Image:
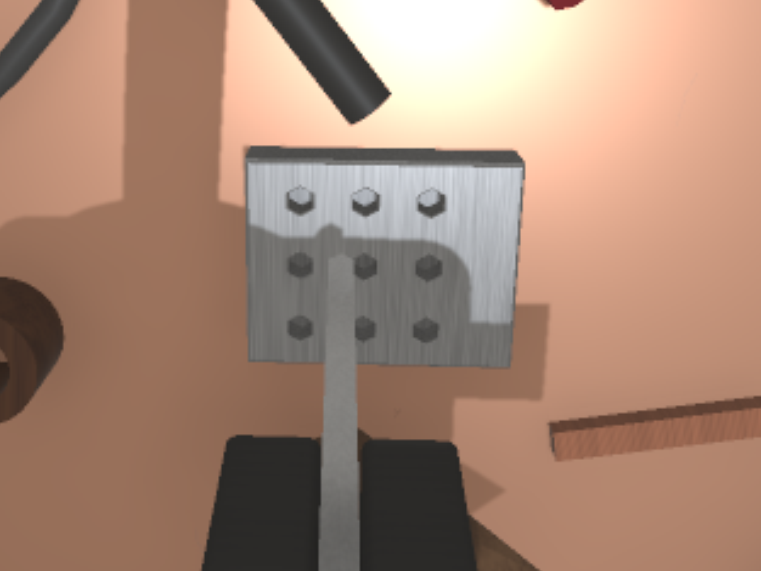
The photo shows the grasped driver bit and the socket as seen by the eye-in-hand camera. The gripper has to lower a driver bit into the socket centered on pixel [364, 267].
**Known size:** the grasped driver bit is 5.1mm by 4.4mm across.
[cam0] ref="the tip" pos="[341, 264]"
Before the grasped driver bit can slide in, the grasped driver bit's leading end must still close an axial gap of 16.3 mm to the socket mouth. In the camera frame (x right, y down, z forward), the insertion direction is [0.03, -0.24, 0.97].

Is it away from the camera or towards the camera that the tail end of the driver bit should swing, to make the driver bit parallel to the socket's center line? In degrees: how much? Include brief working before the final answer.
If it were straight, the driver bit would be seen about 23° from end-on
It's seen about 33° from end-on
Its tail end leans 33 - 23 = 10° away from the camera, so its tip points towards the camera
So: towards, 10°
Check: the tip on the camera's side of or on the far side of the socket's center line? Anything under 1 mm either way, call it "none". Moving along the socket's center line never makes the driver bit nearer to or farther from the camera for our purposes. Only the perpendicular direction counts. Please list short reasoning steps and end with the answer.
Tip at [341, 264], socket at [364, 267]
Gap along the axis ≈ 16.3 mm
Pushed straight in, it lands at [341, 232]
Its miss has a component of 35.8 px towards the camera
Scale that way ≈ 4.72 px/mm
Offset = 35.8 / 4.72 = 7.6 mm
So: camera's side
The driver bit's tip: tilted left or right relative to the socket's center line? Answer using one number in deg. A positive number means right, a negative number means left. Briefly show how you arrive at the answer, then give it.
Tip at [341, 264]
50 mm back along its center line: [339, 495]
If it were straight, that would be at [336, 437]
The difference has a component of 1.5 px right
At about 8.59 px/mm, that's 1.5 / 8.59 = 0.2 mm
Its tail end leans asin(0.2 / 50) = 0° that way
So: 0
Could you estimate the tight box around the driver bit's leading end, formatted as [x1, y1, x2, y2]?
[328, 253, 353, 276]
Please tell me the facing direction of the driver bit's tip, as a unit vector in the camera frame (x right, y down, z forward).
[0.02, -0.40, 0.92]
